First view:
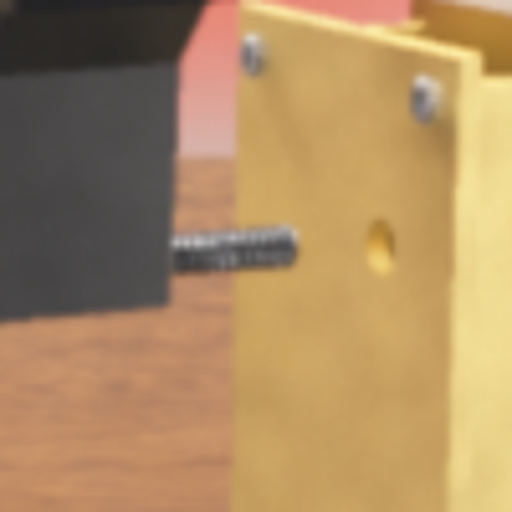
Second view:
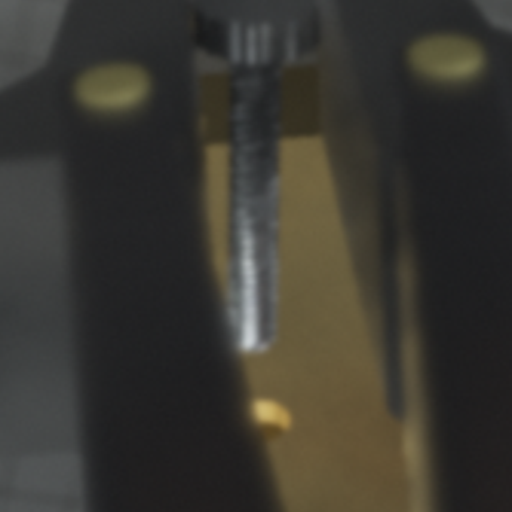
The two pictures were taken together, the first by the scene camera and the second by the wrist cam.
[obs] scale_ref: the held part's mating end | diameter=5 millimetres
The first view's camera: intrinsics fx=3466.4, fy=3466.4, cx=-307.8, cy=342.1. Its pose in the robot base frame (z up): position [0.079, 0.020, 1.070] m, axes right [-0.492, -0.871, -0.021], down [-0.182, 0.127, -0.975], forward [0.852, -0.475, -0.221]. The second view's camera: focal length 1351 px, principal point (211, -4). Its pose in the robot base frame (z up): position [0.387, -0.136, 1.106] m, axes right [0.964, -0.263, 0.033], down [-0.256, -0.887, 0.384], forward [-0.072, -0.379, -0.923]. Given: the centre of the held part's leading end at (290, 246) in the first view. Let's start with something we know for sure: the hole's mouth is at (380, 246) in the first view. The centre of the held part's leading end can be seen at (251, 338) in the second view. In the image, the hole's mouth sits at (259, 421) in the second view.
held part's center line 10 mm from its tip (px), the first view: (205, 253)
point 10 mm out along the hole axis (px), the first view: (300, 253)
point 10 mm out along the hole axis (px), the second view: (252, 342)
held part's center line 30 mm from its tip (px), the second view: (255, 68)
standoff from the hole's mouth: 11 mm
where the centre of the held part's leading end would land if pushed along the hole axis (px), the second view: (259, 427)
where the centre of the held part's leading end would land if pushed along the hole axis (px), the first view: (381, 238)

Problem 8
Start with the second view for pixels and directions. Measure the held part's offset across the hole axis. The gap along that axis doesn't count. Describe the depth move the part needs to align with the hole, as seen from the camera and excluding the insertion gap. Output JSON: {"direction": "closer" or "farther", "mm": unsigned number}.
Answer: {"direction": "farther", "mm": 1}

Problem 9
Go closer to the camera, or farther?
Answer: Farther.

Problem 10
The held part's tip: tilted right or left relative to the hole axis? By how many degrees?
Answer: left, 4.6°

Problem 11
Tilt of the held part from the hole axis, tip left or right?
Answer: left
